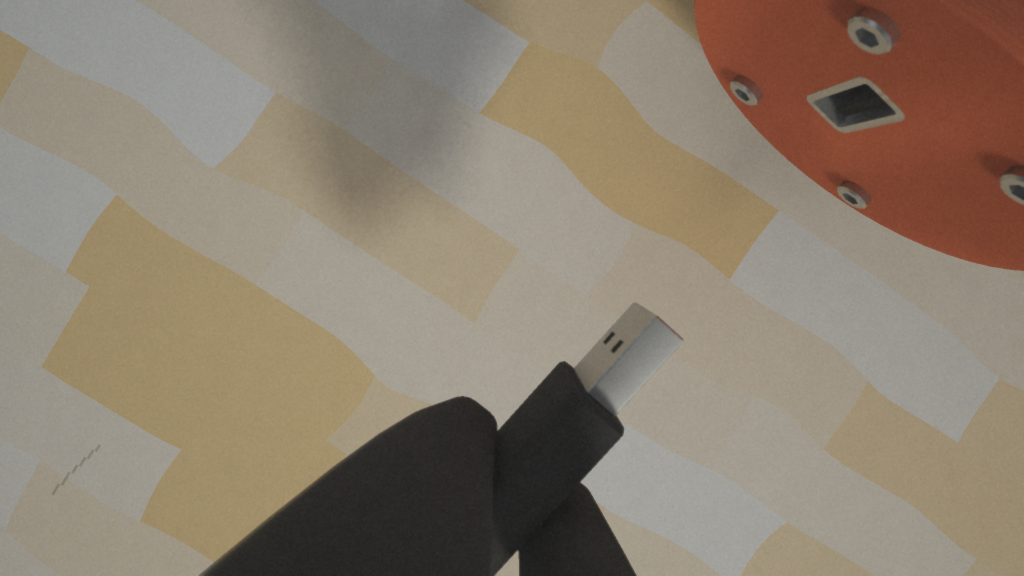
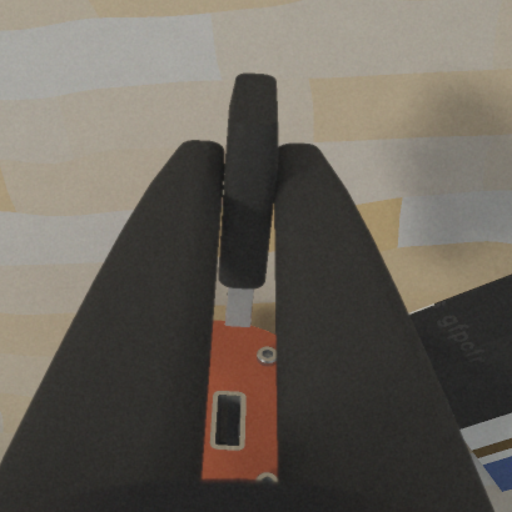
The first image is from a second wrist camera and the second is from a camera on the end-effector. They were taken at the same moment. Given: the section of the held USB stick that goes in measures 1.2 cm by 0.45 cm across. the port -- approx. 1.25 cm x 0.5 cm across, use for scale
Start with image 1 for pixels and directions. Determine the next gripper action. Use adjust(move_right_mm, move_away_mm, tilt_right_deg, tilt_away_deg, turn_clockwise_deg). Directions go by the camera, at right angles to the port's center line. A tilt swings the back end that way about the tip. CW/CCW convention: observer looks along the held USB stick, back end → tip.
adjust(0.0, 0.0, 0, 0, 0)

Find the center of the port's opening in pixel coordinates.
(851, 106)

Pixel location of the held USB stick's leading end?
(658, 319)

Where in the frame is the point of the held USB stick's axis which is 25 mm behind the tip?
(521, 469)

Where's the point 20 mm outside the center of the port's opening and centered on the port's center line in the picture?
(736, 233)

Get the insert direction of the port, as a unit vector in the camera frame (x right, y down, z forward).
[0.66, -0.75, -0.06]

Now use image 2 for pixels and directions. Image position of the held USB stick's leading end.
(238, 303)

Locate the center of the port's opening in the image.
(228, 419)

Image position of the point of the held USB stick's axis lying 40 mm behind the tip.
(254, 117)

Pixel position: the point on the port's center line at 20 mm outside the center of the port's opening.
(234, 354)

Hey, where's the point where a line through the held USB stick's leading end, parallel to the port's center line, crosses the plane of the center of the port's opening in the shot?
(228, 419)

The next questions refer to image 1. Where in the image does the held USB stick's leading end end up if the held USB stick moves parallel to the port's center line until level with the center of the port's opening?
(851, 106)
